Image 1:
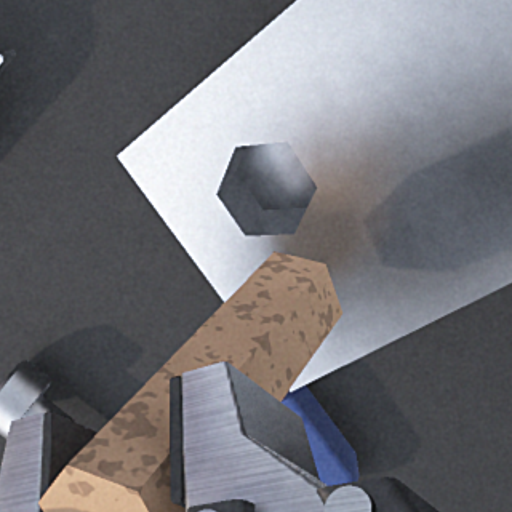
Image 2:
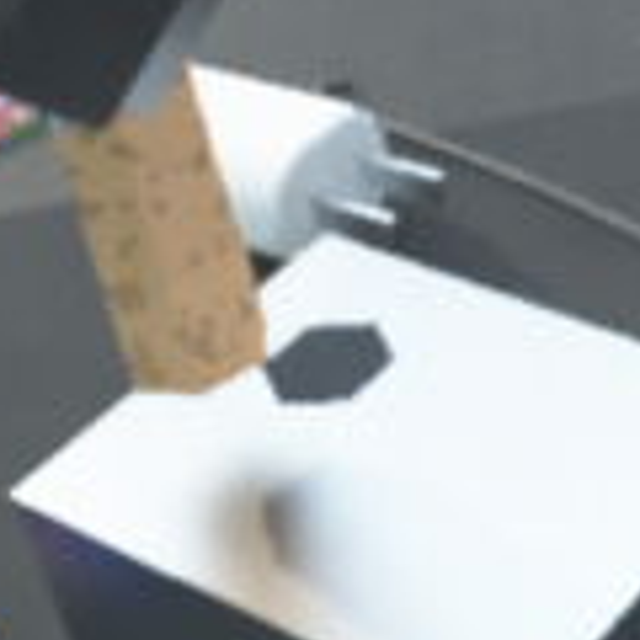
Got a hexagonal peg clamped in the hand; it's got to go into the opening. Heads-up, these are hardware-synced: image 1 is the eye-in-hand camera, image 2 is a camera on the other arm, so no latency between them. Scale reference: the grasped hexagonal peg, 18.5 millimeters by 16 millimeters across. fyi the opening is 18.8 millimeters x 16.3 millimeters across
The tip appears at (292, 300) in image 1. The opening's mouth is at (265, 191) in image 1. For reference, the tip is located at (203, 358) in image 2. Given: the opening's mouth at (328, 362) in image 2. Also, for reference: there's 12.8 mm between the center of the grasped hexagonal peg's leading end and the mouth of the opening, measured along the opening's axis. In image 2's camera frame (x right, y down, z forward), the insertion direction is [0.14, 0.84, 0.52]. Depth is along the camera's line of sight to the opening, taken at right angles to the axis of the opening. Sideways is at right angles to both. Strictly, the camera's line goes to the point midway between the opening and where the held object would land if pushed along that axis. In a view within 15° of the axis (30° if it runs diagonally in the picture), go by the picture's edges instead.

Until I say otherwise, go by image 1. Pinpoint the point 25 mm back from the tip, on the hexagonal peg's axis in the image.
(237, 366)
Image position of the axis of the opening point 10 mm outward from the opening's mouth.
(251, 210)
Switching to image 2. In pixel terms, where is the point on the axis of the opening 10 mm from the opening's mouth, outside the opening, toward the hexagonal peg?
(310, 302)
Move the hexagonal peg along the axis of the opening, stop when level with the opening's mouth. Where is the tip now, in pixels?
(228, 436)
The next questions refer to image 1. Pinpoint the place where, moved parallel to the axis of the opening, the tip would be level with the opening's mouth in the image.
(307, 270)
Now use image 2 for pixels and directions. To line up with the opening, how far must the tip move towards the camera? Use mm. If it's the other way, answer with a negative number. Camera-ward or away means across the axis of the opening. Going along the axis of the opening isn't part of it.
-8.1
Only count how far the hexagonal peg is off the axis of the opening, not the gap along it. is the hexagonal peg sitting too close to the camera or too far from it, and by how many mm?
too close to the camera, 8.1 mm
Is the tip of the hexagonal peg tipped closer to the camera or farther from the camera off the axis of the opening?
Closer
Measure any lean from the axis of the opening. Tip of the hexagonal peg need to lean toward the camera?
No
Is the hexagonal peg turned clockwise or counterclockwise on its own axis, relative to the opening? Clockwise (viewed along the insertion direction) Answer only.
Clockwise
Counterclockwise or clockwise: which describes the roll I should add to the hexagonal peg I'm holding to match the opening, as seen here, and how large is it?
Counterclockwise, 13°.
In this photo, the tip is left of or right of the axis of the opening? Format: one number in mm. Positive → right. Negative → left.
-14.6
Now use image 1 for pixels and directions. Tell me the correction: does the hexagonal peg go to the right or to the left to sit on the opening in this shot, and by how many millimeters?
To the left, 14.1 millimeters
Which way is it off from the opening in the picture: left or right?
Right
